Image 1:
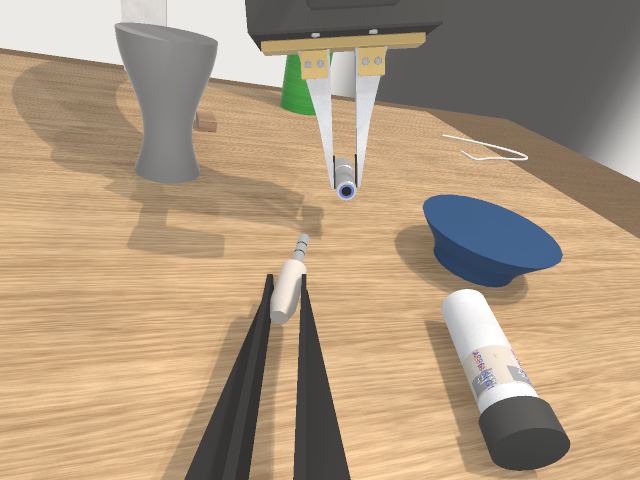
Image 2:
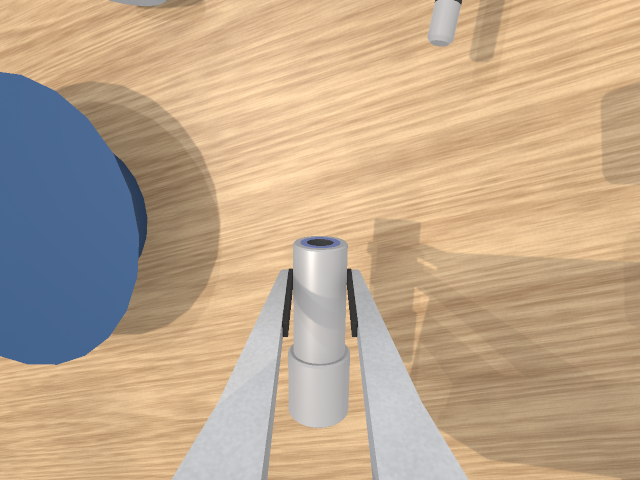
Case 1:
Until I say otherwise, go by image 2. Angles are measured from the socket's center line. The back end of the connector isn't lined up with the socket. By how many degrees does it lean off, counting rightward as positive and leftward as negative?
+9°
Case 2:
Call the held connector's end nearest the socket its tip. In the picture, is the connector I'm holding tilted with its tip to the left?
Yes
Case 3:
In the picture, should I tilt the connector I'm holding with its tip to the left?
No
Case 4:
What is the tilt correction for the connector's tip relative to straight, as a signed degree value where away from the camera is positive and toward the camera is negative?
+8°
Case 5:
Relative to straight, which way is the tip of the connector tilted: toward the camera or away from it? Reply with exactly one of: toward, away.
toward
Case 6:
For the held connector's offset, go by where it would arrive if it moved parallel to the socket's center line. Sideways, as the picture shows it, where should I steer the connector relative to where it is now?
Further left
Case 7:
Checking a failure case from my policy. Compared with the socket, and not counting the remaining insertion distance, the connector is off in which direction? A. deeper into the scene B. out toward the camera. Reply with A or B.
A
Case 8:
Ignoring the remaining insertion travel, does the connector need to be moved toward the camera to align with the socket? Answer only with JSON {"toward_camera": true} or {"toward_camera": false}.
{"toward_camera": true}
